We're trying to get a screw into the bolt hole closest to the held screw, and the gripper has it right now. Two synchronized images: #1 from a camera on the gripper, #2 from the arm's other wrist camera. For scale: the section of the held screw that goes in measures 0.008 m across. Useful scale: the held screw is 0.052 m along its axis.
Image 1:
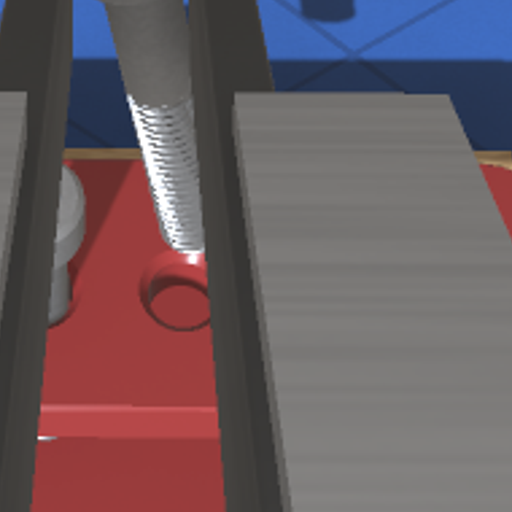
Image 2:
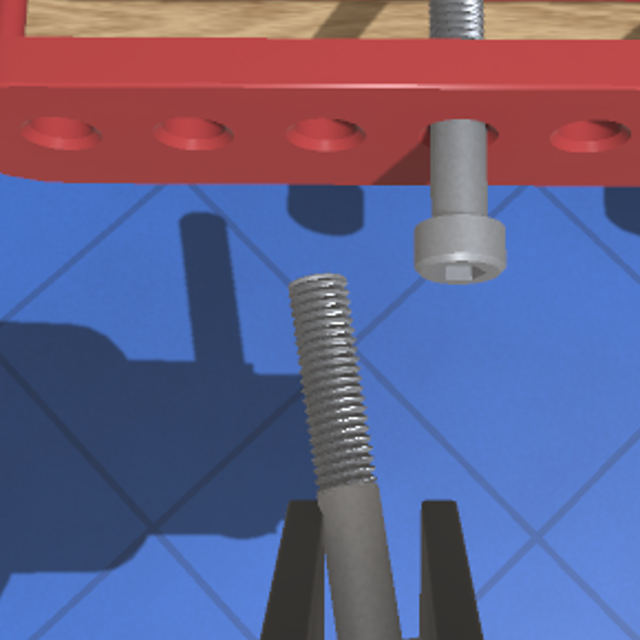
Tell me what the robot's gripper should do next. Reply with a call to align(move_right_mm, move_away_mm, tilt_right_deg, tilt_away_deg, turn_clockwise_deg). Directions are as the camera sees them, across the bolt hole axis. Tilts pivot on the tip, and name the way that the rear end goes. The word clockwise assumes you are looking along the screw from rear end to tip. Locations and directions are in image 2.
align(0.9, 5.3, -9, 0, 0)
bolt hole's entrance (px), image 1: (182, 289)
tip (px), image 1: (194, 224)
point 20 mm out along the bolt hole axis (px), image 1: (186, 197)
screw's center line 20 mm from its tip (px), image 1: (170, 118)
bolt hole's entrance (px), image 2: (325, 135)
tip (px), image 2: (316, 282)
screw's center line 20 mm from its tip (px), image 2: (339, 433)
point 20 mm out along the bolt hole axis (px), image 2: (323, 272)
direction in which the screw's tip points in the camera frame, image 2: [-0.15, -0.95, 0.26]
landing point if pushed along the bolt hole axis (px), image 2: (320, 119)
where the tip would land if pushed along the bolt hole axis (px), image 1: (188, 330)
